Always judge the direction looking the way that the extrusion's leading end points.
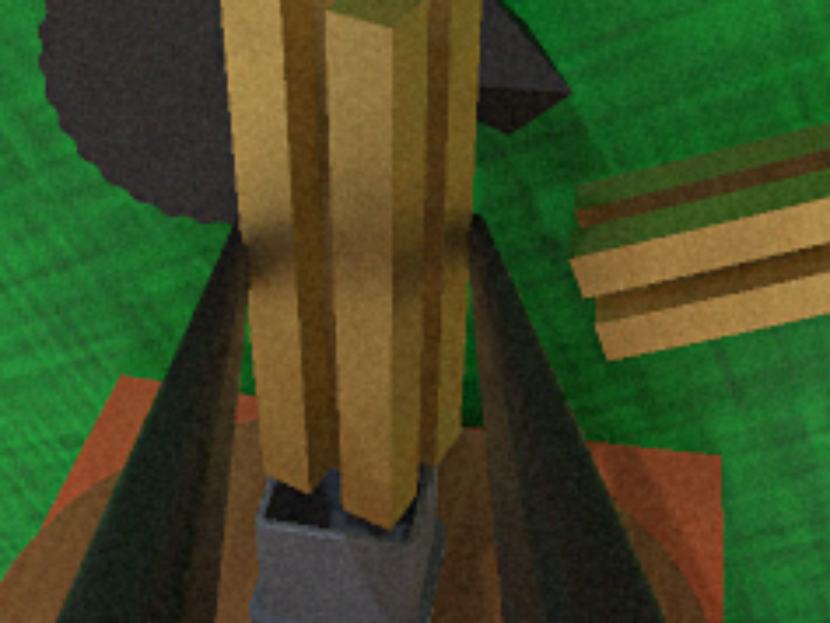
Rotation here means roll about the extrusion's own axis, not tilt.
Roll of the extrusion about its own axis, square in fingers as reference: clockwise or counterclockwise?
clockwise
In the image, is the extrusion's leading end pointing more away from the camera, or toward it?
away
